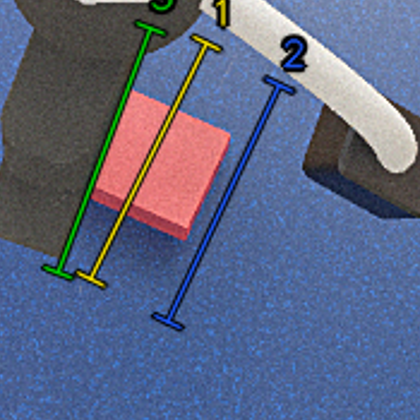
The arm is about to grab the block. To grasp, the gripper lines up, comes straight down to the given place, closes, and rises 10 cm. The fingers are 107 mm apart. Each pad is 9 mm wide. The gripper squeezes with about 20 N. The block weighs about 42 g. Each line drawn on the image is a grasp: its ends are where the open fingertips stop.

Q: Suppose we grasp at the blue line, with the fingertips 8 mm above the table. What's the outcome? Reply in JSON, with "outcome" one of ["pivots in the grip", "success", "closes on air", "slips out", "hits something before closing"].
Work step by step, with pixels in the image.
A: Open fingertips: [167, 321] and [279, 85]
Way in: clear.
Between the pads: nothing. They close 4 mm to the side of it.
Answer: {"outcome": "closes on air"}
